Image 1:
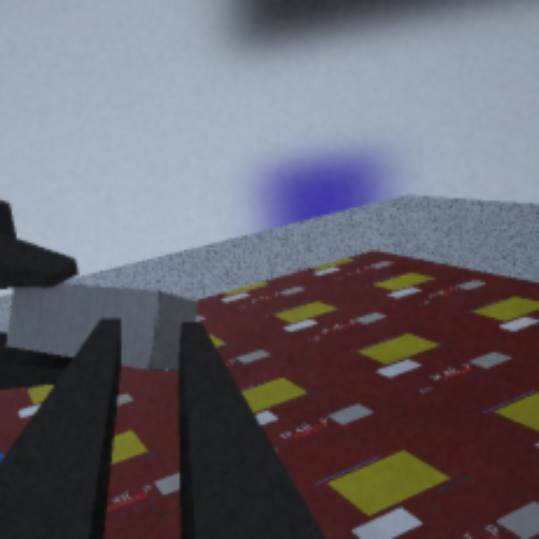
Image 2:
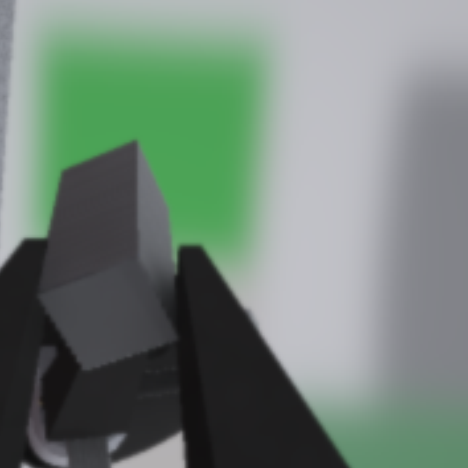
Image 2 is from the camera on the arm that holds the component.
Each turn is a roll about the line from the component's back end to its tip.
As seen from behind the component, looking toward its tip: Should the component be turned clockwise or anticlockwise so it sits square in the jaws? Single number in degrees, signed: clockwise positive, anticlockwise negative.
27

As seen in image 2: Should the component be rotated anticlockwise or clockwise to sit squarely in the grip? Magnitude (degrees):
Clockwise, 27°

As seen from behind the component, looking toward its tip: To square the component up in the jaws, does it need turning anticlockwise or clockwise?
Clockwise

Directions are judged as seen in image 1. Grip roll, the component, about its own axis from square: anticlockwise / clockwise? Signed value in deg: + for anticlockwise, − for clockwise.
-27
